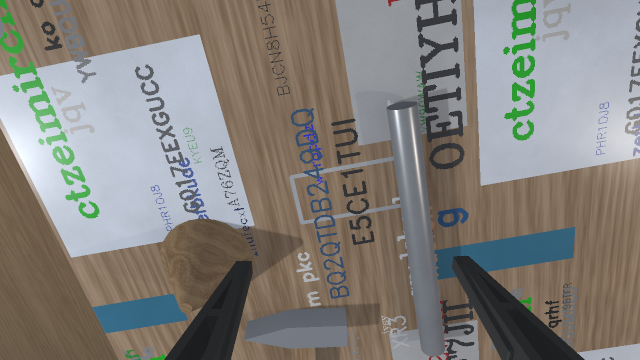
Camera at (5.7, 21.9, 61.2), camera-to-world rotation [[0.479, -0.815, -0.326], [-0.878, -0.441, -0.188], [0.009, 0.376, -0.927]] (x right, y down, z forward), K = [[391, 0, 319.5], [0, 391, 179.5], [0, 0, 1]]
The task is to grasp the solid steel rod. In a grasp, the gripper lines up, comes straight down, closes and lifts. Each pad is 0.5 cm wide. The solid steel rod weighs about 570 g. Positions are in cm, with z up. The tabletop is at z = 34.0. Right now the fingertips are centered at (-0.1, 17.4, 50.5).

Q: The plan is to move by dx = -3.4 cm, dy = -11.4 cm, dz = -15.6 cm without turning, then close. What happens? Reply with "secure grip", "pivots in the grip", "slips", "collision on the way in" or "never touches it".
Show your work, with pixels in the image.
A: Open fingertips: (397, 241) and (481, 239)
Their height above the table: 0.9 cm
Way in: clear.
The fingers overlap it by 1.2 cm from their tips.
Width at the pads: 2.1 cm
Once gripped, the pads press on it about 10° from head-on.
Weight: about 570 g
Center of mass: (419, 242), 0.1 cm horizontally from the middle of where it's gripped
The pads can hold that.
Answer: secure grip
